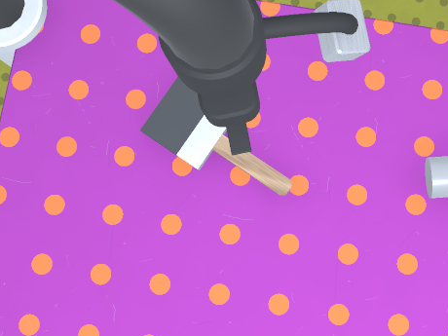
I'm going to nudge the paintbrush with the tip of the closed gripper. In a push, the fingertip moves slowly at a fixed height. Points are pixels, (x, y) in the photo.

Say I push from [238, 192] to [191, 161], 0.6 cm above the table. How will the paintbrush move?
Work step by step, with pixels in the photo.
In the photo, it goes mostly left.
The center of mass is at [208, 136].
The push's line passes below the center of mass.
Pushing left, below the center of mass, turns it clockwise.
Answer: It slides, and turns clockwise by about 15° (seen from above).
